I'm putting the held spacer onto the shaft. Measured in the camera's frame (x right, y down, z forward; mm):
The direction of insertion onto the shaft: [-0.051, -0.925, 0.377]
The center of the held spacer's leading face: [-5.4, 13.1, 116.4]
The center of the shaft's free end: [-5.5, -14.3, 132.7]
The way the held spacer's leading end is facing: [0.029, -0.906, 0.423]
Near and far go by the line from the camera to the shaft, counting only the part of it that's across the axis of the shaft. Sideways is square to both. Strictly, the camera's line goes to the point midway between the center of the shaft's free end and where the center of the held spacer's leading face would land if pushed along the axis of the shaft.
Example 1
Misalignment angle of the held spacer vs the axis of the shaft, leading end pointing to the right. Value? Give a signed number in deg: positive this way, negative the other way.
5
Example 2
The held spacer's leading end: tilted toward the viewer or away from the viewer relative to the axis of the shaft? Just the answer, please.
away
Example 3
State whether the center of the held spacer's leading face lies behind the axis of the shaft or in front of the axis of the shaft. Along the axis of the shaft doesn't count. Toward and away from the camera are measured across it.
in front
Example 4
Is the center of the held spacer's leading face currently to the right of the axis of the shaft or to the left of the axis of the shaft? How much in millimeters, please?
1.7 mm left
